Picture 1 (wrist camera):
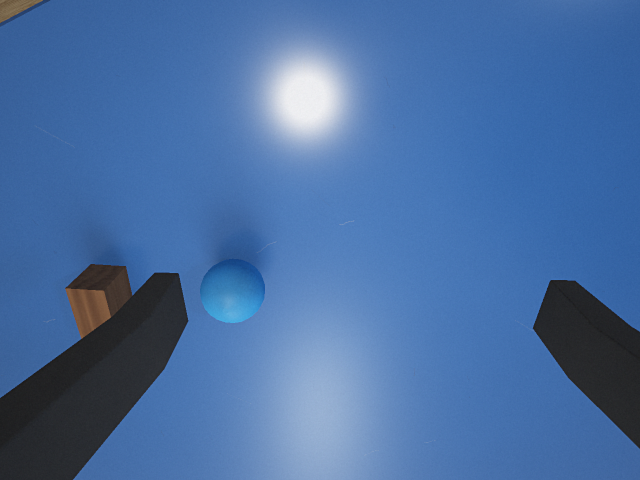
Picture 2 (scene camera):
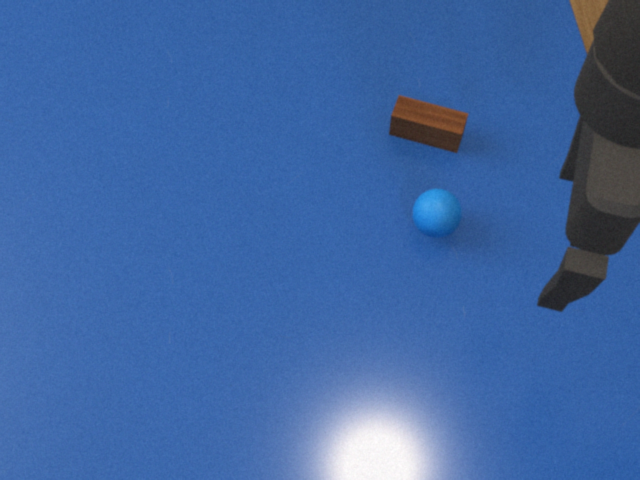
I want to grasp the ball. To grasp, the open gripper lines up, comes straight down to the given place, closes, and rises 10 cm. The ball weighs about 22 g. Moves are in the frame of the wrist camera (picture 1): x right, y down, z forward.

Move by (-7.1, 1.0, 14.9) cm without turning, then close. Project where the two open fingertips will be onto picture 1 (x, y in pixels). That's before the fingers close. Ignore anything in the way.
(160, 278) and (300, 281)

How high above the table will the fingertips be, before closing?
1.4 cm

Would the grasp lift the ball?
Yes
